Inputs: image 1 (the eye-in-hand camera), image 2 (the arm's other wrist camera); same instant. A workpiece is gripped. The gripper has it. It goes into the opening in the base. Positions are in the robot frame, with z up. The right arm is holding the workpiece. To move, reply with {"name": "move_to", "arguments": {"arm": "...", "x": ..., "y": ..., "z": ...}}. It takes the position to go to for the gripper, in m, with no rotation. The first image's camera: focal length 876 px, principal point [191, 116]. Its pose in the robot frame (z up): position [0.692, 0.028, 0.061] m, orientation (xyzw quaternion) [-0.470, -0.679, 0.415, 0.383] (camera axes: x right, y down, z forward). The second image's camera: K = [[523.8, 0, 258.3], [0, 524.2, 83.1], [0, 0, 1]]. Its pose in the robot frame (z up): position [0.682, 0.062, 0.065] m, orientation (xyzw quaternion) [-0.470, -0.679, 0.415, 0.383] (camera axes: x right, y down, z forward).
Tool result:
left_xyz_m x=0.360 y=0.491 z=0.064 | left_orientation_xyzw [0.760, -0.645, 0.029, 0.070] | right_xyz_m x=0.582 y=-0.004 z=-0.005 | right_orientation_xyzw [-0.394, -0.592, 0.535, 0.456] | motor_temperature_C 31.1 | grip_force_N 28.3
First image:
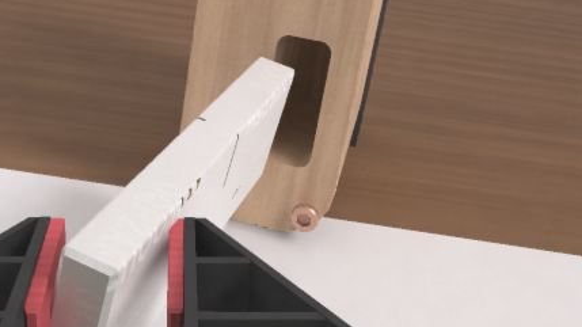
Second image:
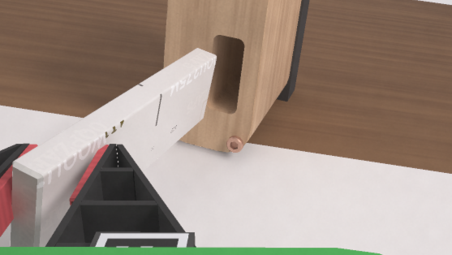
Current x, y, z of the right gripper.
x=0.582 y=-0.004 z=-0.005

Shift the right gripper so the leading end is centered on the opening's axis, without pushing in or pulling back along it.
{"name": "move_to", "arguments": {"arm": "right", "x": 0.582, "y": 0.001, "z": -0.005}}

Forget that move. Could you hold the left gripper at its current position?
{"name": "move_to", "arguments": {"arm": "left", "x": 0.360, "y": 0.491, "z": 0.064}}
